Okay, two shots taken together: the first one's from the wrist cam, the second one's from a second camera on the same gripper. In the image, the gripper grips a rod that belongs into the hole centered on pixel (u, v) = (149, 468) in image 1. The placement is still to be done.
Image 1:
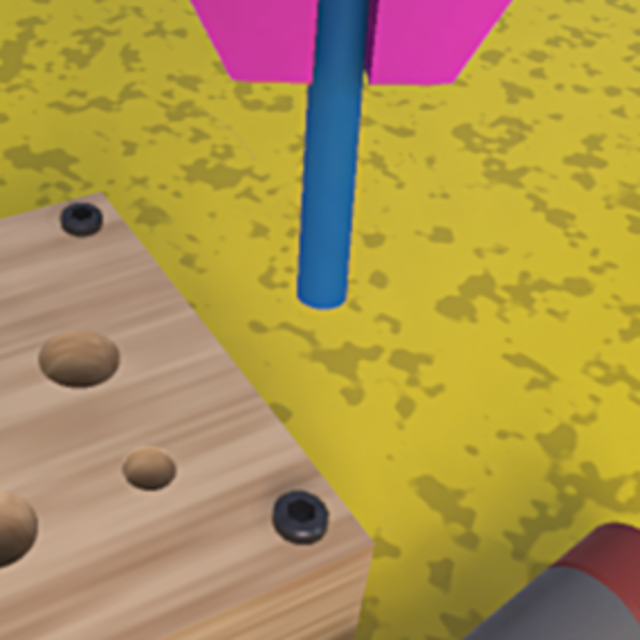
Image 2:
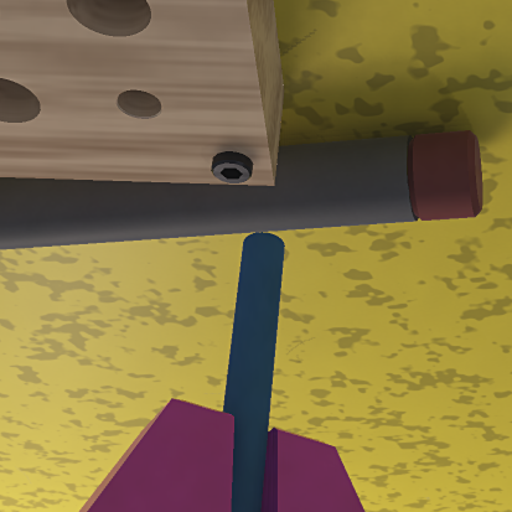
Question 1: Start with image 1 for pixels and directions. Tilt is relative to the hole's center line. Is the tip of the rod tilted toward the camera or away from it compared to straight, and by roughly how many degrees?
Toward the camera, 7°
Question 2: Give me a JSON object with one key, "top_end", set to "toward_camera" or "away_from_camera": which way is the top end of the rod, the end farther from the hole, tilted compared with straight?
{"top_end": "away_from_camera"}
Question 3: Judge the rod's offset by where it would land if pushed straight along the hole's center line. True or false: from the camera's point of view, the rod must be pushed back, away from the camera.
False
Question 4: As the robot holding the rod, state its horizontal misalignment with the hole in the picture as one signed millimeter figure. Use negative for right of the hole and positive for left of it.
-16.0 mm
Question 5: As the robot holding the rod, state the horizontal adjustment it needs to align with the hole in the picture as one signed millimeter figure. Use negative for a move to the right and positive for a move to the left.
+16.0 mm
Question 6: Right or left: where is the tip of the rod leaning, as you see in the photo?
right
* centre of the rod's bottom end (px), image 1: [321, 295]
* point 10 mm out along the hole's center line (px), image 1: [152, 403]
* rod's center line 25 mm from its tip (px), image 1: [336, 71]
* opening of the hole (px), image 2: [139, 104]
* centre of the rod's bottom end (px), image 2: [263, 245]
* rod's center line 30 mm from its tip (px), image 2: [240, 465]
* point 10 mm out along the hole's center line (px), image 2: [127, 167]
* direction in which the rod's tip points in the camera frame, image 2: [0.02, -0.80, 0.60]
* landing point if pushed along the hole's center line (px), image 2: [277, 118]
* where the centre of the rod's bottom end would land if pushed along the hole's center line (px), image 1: [301, 426]
